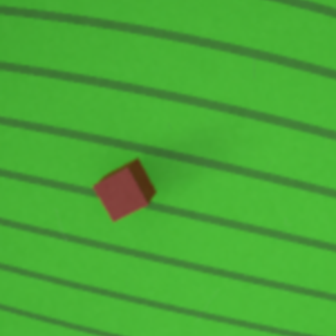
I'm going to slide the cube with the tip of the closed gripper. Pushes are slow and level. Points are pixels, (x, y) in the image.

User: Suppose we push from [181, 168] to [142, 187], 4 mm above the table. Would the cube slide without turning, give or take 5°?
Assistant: No
